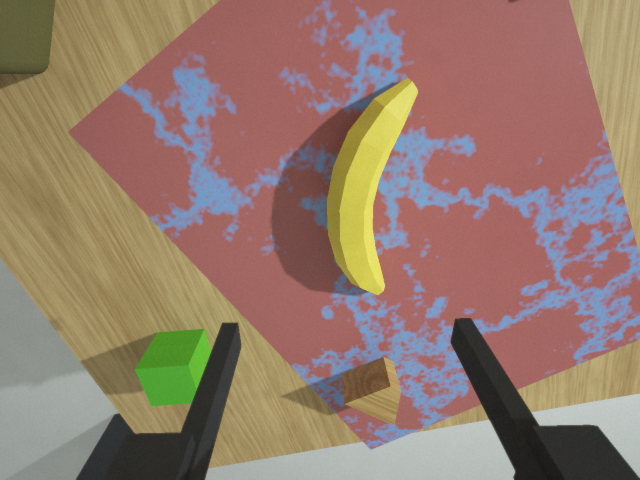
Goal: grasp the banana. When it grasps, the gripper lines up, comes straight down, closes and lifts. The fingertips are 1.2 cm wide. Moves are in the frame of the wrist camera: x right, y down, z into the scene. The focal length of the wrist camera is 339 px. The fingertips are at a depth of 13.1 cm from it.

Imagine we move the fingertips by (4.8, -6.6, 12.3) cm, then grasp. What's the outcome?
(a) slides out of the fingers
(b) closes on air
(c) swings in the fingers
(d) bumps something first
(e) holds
d

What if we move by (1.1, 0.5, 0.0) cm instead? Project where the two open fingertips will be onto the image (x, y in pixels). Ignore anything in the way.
(269, 346) and (481, 342)

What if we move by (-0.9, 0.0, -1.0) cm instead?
(208, 341) and (438, 337)

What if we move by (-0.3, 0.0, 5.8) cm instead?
(259, 304) and (406, 302)

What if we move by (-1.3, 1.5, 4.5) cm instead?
(235, 339) and (393, 336)
